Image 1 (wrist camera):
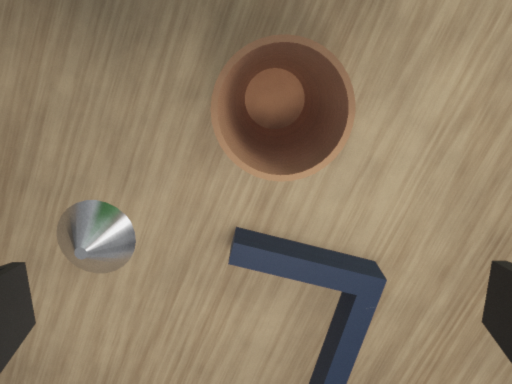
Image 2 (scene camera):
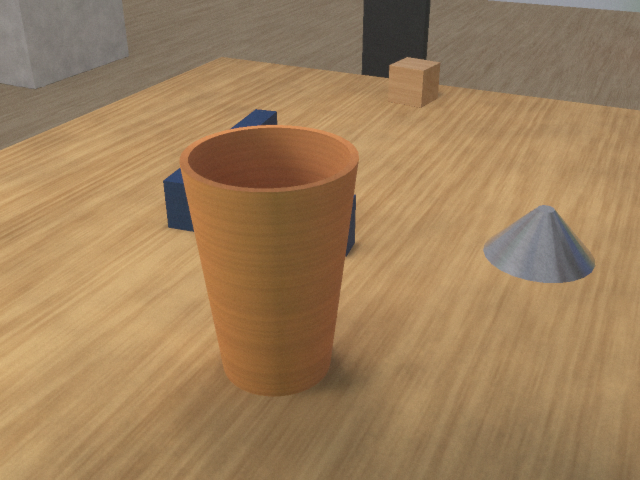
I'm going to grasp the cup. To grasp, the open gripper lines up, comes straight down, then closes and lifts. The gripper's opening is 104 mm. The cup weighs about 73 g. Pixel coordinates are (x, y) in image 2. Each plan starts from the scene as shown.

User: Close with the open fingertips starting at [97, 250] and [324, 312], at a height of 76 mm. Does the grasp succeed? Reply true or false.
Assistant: false

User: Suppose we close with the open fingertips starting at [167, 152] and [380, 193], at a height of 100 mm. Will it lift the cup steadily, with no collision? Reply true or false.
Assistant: true

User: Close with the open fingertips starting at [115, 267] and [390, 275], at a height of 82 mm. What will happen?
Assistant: The fingers miss it, and close on air.

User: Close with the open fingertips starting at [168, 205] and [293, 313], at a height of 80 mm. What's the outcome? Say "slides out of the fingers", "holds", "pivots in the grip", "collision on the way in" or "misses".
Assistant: slides out of the fingers

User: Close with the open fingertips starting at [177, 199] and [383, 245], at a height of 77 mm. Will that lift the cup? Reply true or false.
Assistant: true

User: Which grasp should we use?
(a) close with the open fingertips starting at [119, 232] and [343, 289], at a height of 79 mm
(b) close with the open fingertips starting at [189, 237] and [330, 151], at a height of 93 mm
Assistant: (b)

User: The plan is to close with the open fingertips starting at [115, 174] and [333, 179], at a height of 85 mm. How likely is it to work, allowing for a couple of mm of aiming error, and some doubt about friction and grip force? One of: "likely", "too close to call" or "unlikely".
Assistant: unlikely

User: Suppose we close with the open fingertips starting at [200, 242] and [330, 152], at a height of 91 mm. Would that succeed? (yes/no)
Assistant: yes

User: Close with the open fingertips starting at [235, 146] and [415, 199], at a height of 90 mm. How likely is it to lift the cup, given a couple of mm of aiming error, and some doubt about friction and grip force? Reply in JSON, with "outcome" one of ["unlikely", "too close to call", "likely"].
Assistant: {"outcome": "unlikely"}

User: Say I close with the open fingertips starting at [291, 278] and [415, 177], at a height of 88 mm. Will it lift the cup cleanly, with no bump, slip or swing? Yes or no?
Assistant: No
